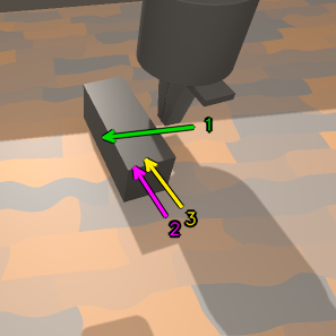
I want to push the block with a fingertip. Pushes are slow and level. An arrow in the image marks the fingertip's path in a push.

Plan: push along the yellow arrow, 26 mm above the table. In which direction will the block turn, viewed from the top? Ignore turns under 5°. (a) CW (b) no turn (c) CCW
b
